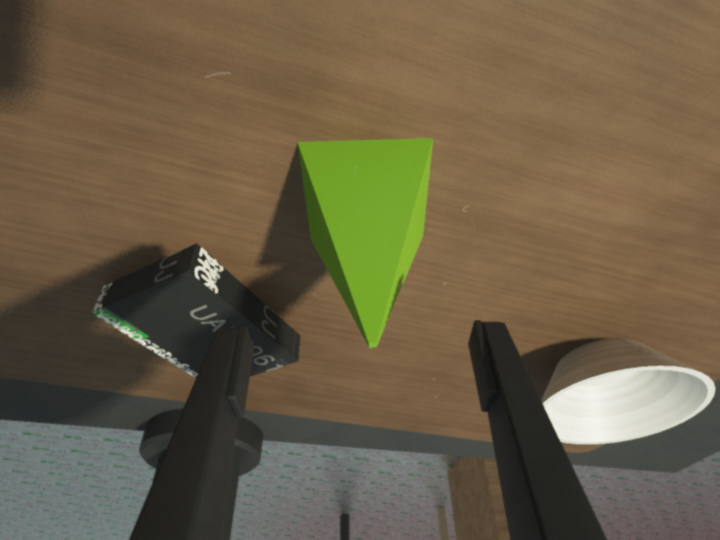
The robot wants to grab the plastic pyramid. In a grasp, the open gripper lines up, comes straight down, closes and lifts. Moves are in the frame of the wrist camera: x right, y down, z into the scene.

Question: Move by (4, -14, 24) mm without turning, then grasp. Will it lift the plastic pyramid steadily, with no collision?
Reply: Yes

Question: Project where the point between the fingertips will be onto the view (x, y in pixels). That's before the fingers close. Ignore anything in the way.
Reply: (372, 286)

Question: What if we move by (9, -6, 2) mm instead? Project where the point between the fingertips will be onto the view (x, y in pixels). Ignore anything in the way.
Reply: (391, 314)

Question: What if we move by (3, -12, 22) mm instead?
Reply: (370, 290)
